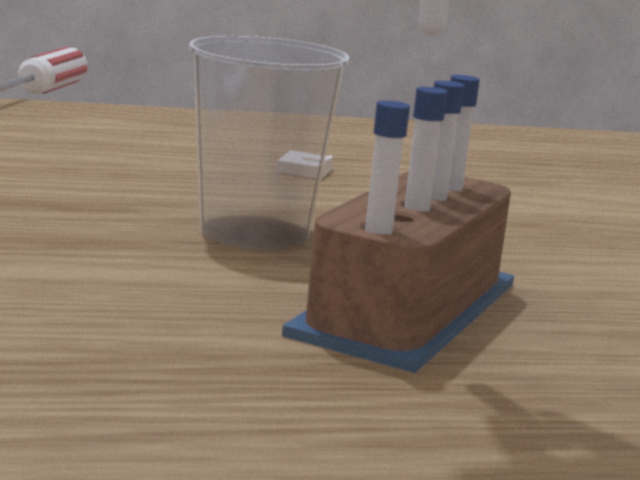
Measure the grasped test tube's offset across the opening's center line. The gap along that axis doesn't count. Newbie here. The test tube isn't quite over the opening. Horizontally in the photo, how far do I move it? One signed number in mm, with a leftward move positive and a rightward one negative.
+3.2 mm
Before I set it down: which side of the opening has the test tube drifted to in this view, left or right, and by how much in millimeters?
Right, 3.2 millimeters
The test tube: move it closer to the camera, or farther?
Farther
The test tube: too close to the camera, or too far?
Too close
